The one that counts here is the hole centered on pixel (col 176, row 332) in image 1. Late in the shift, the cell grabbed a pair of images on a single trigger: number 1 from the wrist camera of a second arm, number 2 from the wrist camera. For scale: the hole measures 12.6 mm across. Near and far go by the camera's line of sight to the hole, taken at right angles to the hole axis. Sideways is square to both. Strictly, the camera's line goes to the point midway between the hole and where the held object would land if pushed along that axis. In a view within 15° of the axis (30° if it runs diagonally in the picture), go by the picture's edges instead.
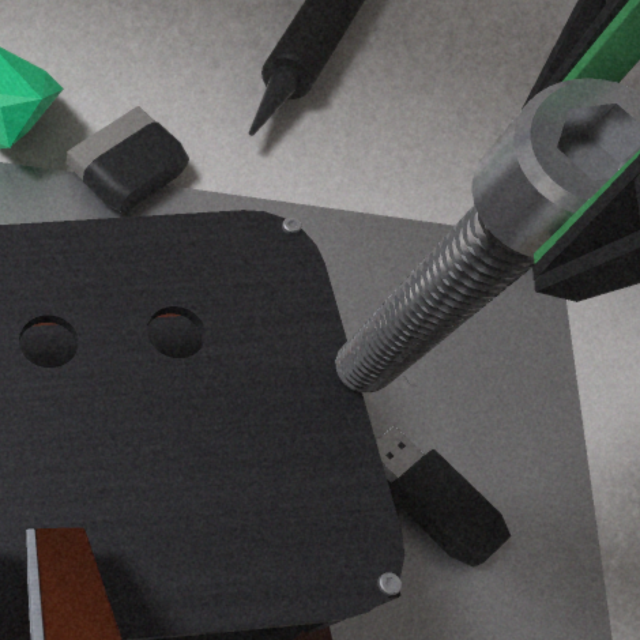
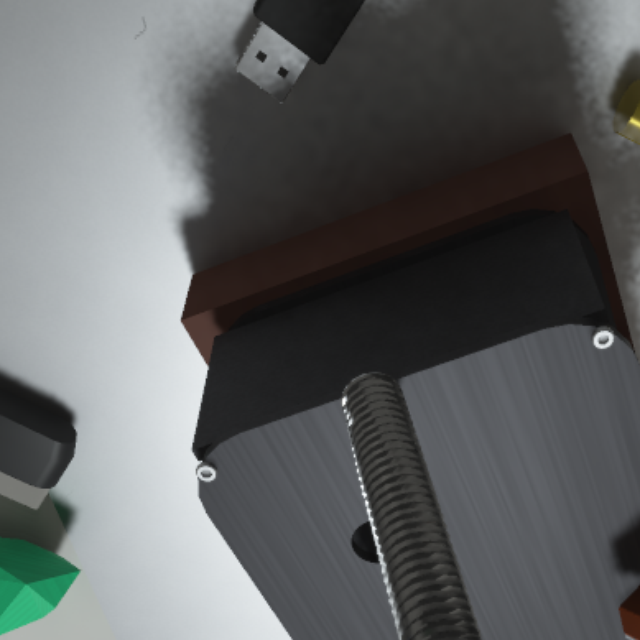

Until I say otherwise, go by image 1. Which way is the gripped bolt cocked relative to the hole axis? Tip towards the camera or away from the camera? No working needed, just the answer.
away
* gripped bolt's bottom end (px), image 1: [363, 366]
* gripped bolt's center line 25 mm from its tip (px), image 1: [410, 322]
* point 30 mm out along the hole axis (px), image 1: [211, 252]
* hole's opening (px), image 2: [380, 541]
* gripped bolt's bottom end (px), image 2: [371, 397]
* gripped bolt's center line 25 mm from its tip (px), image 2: [396, 482]
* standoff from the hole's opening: 3 mm
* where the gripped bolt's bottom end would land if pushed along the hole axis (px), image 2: [371, 387]
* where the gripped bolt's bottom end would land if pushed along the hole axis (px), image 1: [357, 373]
